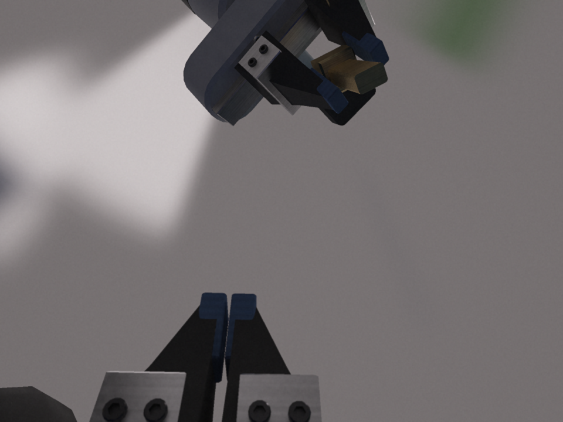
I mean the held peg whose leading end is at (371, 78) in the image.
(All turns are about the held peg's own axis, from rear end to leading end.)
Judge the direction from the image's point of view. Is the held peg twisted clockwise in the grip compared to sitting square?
yes

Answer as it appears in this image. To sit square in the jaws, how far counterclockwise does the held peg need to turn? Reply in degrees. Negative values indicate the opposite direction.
+21.5

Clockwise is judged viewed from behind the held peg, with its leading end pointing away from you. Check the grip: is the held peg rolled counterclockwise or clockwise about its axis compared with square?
counterclockwise

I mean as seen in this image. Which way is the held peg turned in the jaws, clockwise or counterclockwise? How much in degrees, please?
clockwise, 21.5°
